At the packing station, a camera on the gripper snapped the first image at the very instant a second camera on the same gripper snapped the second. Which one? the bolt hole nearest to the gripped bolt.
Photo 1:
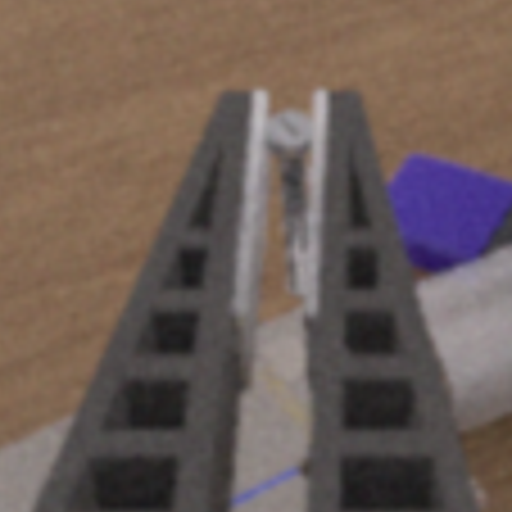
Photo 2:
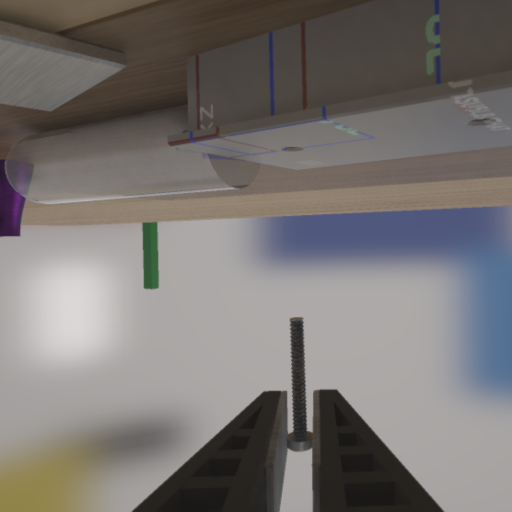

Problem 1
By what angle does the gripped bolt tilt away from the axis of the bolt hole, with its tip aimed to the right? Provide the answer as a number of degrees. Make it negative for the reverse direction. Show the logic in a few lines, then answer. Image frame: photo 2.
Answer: Tip at [296, 318]
20 mm back along its center line: [299, 416]
If it were straight, that would be at [298, 416]
The difference has a component of 0.8 px to the right
At about 4.94 px/mm, that's 0.8 / 4.94 = 0.2 mm
Its tail end leans asin(0.2 / 20) = 1° that way, so its tip points to the left
Final answer: -1
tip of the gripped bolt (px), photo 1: [300, 288]
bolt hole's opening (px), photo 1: [310, 464]
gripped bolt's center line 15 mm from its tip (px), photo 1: [294, 198]
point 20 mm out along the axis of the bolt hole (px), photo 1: [305, 366]
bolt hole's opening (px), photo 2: [292, 149]
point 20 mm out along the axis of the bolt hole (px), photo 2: [294, 247]
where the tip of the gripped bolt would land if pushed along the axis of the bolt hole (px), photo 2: [292, 149]
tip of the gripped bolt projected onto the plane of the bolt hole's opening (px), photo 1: [309, 464]
